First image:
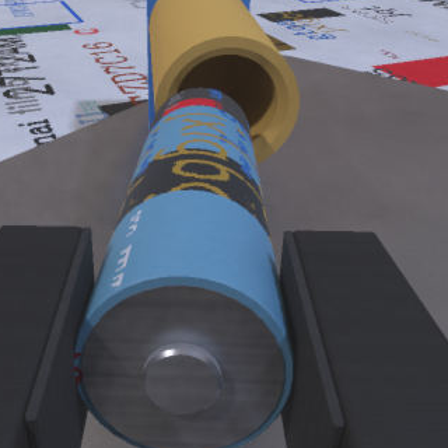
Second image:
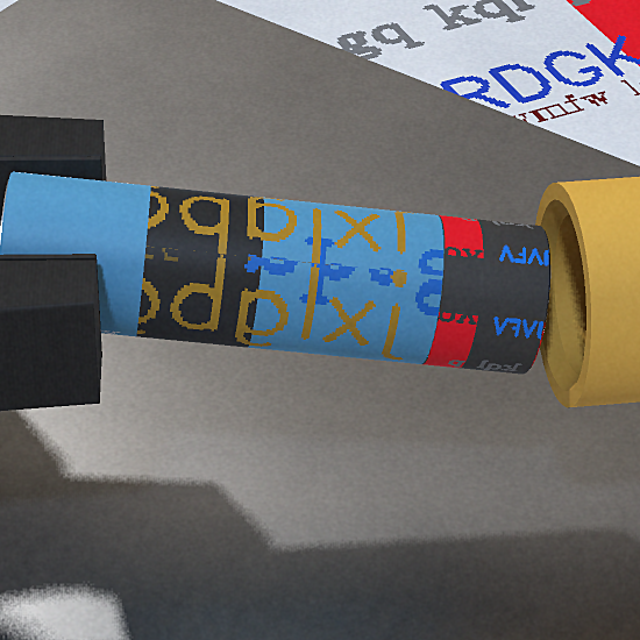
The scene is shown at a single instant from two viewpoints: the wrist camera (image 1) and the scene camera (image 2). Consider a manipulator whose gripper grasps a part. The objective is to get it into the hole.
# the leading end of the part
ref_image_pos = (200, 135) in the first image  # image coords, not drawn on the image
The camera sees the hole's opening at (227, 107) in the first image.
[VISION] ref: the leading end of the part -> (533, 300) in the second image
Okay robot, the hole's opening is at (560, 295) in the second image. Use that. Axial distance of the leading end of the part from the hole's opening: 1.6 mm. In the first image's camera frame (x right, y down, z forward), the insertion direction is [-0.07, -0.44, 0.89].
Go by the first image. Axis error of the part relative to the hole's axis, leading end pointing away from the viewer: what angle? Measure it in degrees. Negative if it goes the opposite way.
9

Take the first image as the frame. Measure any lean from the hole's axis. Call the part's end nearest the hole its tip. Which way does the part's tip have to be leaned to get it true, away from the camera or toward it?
Toward

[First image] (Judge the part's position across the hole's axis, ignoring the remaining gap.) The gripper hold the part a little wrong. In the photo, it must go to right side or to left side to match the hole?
Right side

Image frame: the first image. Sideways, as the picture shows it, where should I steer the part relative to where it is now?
Further right

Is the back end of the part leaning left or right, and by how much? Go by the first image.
Left, 4°

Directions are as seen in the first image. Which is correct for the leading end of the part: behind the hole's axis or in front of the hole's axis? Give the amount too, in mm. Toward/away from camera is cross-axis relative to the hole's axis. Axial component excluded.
behind, 3.2 mm

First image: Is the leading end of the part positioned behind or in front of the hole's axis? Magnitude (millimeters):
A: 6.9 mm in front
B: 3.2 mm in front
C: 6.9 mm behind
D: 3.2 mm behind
D
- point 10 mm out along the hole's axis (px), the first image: (235, 129)
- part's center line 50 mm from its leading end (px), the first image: (189, 277)
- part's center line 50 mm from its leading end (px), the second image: (127, 259)
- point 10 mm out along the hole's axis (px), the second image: (477, 301)
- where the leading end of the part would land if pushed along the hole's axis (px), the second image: (545, 299)
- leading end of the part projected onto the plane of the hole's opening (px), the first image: (199, 132)
